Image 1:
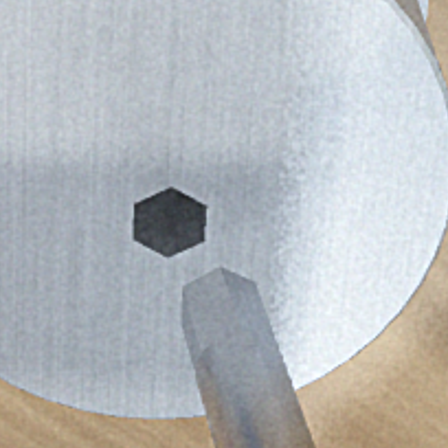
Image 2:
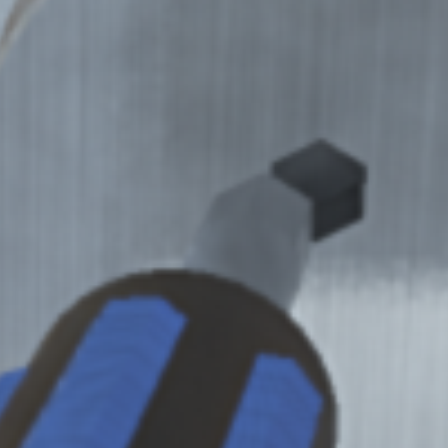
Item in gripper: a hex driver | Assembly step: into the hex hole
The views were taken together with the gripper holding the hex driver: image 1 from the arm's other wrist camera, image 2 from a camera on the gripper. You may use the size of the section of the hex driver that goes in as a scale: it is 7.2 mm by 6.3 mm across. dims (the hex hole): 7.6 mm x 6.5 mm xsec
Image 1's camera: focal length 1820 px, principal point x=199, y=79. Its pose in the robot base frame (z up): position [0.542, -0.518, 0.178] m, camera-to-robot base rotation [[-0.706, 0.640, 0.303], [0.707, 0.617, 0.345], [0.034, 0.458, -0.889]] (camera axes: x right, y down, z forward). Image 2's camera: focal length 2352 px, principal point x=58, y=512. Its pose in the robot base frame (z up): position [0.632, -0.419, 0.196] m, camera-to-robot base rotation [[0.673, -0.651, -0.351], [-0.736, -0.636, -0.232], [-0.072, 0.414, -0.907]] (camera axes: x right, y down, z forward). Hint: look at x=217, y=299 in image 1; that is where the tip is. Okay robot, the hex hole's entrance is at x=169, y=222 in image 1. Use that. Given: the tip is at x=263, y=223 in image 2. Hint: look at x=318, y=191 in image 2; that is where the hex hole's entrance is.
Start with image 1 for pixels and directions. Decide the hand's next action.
Swing the hex driver's back end 7.9° left, pivoting on its tip. Shift the hex driver 3.8 mm left and 1.3 mm closer to the camera. Then push it straight in.

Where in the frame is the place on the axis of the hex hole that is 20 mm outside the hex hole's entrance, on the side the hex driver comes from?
x=174, y=354

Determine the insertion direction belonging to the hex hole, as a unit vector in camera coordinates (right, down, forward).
[-0.03, -0.46, 0.89]

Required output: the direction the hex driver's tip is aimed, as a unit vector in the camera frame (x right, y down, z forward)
[-0.17, -0.45, 0.88]

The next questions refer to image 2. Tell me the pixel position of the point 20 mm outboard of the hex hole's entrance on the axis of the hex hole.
x=327, y=285

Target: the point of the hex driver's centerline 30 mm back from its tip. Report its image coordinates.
x=191, y=392

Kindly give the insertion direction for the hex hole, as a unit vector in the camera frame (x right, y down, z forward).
[0.07, -0.41, 0.91]

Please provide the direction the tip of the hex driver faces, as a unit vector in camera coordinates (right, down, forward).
[0.21, -0.41, 0.89]

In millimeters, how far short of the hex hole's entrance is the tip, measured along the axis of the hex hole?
10.7 mm

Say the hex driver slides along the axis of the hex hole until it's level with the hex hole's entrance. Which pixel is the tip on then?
x=262, y=176

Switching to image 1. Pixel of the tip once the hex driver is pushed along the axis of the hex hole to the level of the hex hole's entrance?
x=212, y=232
